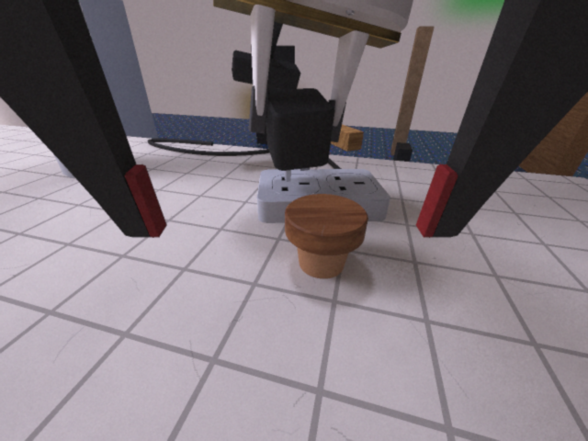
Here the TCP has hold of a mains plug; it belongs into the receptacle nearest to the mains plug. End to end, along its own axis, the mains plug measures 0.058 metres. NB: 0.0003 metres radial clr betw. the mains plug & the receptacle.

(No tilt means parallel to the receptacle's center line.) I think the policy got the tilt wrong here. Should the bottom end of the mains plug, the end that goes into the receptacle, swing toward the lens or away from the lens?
toward
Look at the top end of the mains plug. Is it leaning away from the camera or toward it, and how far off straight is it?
Toward the camera, 13 degrees
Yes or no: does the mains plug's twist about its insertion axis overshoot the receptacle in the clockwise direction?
No
